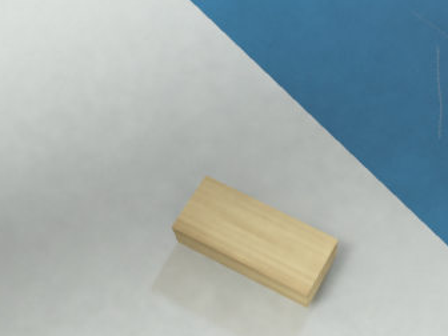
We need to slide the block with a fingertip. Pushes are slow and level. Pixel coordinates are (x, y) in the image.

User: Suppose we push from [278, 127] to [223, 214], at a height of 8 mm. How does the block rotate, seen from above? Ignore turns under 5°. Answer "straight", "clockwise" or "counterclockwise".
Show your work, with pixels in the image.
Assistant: In the image, it goes mostly down.
The center of mass is at [255, 240].
The push's line passes left of the center of mass.
Pushing down, left of the center of mass, turns it counterclockwise.
Answer: counterclockwise
